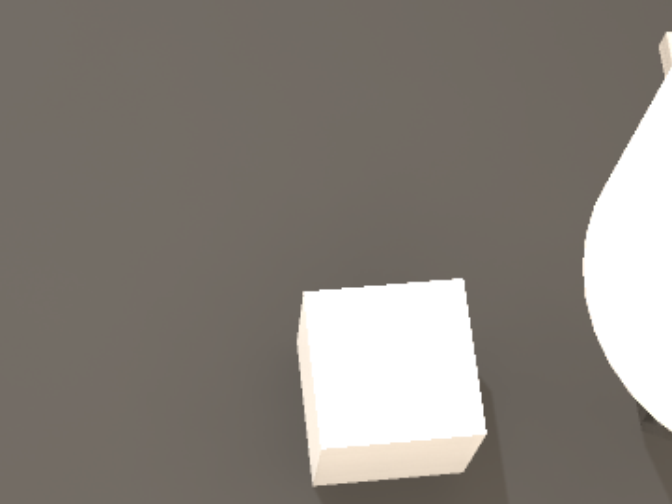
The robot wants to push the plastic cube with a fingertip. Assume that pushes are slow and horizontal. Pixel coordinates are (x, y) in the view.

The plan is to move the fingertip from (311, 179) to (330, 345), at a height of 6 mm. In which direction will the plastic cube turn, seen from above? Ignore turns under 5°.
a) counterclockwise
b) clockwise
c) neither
a
